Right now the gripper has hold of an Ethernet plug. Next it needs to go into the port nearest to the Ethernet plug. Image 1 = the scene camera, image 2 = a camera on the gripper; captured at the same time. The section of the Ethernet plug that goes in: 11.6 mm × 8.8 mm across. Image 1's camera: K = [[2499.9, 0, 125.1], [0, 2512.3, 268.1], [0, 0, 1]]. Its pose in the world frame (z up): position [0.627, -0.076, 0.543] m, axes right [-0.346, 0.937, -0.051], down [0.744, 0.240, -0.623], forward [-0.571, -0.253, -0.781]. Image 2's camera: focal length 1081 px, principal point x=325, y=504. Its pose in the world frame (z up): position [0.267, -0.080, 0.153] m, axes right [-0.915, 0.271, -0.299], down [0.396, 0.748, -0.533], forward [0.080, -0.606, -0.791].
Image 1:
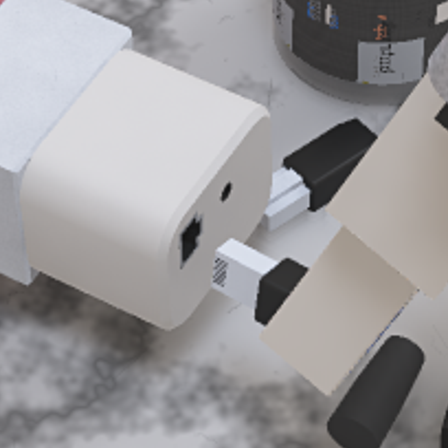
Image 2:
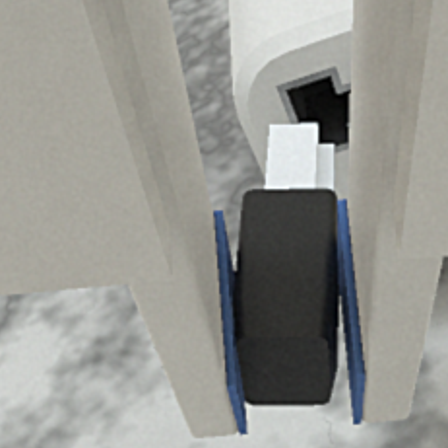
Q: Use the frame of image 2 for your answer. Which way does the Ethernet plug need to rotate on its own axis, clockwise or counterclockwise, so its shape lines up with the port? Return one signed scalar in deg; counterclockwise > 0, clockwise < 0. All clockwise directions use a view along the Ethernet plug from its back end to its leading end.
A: 15
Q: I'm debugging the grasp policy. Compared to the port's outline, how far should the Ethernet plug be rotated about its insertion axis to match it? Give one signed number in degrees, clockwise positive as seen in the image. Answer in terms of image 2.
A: -15°
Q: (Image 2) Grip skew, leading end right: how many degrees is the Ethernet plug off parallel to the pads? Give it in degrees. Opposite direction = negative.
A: 6
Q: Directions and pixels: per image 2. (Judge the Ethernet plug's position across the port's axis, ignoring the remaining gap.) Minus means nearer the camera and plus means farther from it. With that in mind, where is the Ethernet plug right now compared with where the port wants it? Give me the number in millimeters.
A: -1.6 mm
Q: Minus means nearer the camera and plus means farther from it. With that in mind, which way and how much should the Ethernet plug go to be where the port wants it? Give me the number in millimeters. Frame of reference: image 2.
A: +1.6 mm
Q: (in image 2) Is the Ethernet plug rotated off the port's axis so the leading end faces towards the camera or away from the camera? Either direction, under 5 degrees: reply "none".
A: none
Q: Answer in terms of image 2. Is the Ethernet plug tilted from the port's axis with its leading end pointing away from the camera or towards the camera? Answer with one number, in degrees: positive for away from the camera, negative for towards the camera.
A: 1
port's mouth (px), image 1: x=189, y=240
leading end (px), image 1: x=220, y=262
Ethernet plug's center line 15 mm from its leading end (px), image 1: x=270, y=288
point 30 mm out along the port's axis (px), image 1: x=293, y=287
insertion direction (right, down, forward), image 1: [-0.85, -0.39, 0.36]
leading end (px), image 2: x=296, y=158
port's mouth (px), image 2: x=320, y=116
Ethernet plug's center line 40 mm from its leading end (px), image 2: x=285, y=365
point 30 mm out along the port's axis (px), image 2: x=337, y=251
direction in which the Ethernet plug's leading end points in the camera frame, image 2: [0.02, -0.81, 0.58]
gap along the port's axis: 11.5 mm
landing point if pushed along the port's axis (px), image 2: x=291, y=110
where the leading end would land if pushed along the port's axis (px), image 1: x=181, y=244
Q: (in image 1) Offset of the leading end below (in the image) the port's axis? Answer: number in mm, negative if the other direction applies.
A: 1.7
